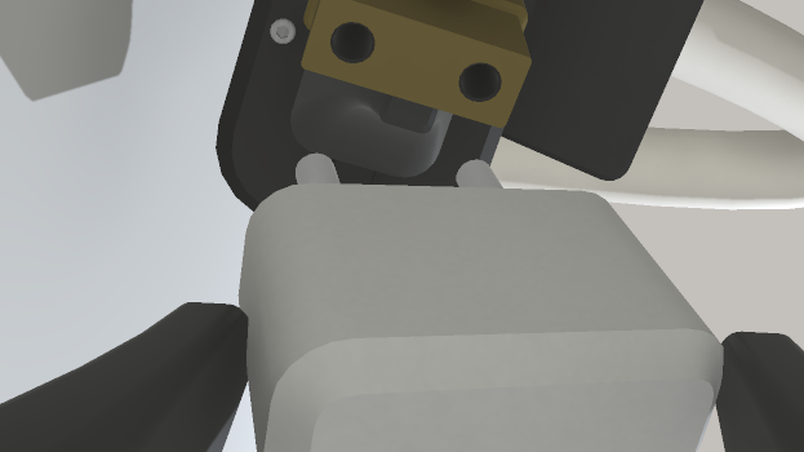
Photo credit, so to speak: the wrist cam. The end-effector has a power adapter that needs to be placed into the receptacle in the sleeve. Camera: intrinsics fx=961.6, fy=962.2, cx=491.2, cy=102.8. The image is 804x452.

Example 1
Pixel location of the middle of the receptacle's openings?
[417, 62]
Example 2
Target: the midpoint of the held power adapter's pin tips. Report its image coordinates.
[395, 171]
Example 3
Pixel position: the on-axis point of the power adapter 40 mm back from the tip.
[501, 407]
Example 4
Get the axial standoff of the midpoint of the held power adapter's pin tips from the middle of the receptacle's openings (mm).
27.8 mm
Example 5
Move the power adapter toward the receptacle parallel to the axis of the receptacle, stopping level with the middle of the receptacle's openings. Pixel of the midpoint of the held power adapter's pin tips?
[398, 76]
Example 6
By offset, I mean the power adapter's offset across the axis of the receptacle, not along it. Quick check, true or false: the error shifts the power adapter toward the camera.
False
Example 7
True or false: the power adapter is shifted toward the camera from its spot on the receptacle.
False
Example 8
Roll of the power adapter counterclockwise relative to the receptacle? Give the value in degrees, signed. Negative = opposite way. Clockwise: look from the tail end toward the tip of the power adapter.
9
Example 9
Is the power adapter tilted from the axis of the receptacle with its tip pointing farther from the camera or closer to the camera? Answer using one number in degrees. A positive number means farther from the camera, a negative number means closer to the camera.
0
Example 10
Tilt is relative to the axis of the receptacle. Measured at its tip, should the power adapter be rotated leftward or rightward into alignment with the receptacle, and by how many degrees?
Rightward, 13°
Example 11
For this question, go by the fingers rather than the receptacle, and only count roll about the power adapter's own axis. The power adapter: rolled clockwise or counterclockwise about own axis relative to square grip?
Clockwise
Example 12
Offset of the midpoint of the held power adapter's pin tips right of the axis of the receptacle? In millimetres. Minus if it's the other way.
-2.6
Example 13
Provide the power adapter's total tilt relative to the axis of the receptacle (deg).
13°
